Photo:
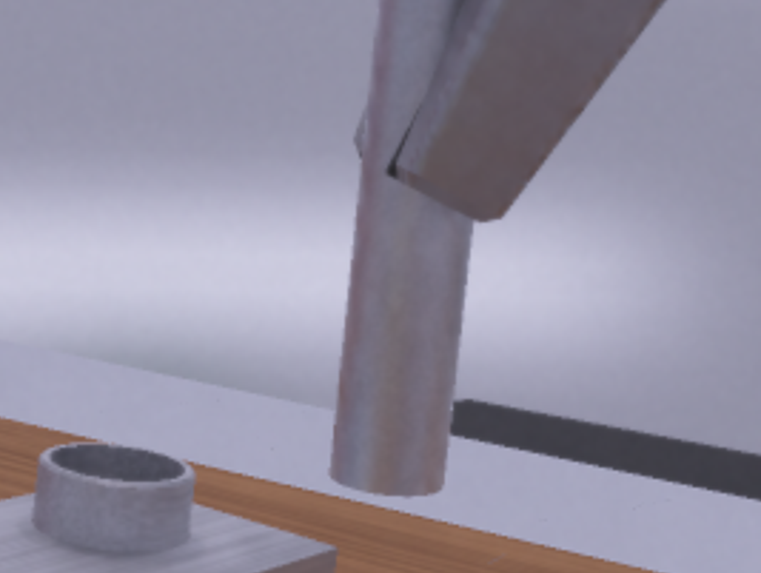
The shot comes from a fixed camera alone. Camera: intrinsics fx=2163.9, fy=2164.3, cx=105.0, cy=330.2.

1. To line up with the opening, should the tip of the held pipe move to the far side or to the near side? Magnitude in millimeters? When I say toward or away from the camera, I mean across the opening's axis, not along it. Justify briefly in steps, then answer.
Leading end at [386, 479], opening at [117, 462]
Gap along the axis ≈ 0.4 mm
Pushed straight in, it lands at [385, 483]
Its miss has a component of 13.5 px to the far side
Scale that way ≈ 2.09 px/mm
Offset = 13.5 / 2.09 = 6.5 mm
Answer: Near side, 6.5 mm

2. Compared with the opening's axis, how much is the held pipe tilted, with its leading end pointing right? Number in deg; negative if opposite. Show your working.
Leading end at [386, 479]
50 mm back along its center line: [432, 57]
If it were straight, that would be at [442, 58]
The difference has a component of 11.1 px left
At about 8.84 px/mm, that's 11.1 / 8.84 = 1.3 mm
Its tail end leans asin(1.3 / 50) = 1° that way, so its leading end points right
Answer: 1
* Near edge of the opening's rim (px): [111, 479]
